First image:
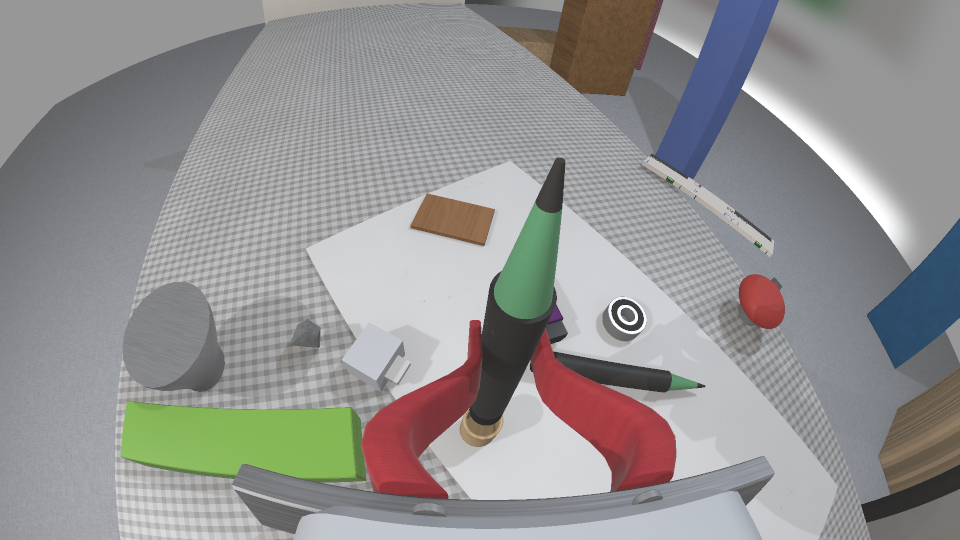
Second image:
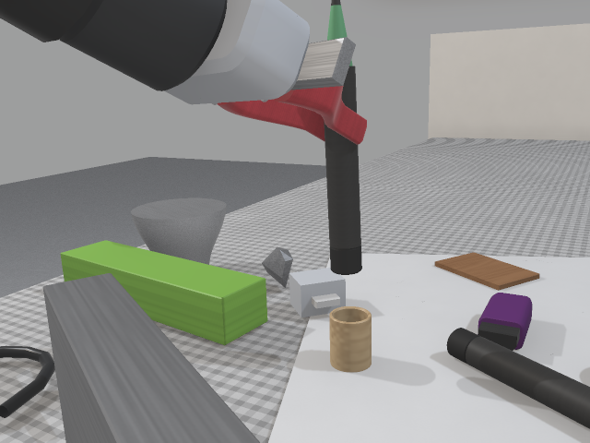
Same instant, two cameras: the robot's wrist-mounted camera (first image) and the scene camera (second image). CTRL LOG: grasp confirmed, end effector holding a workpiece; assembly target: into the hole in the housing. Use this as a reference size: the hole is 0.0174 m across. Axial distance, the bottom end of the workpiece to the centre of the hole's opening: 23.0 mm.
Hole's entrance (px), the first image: (483, 419)
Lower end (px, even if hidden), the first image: (485, 410)
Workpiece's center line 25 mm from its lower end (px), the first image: (491, 394)
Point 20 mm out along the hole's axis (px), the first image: (488, 410)
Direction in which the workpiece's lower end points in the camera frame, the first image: [-0.06, 0.64, 0.77]
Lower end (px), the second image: (346, 270)
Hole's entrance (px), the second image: (350, 314)
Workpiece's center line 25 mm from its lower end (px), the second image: (344, 221)
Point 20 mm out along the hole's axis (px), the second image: (350, 276)
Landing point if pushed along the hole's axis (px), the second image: (346, 313)
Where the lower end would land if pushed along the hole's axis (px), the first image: (480, 421)
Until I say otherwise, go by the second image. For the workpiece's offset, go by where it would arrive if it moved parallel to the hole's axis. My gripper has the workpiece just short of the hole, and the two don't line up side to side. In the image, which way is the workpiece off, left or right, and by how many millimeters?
Left, 2 mm
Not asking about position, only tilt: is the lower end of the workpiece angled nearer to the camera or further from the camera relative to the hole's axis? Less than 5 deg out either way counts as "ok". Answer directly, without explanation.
ok
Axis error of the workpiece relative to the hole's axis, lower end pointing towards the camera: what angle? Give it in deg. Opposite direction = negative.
2
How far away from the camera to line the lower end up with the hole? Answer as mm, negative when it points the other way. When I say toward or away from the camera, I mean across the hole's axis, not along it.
-1
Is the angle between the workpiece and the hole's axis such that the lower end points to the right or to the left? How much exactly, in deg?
Right, 2 deg
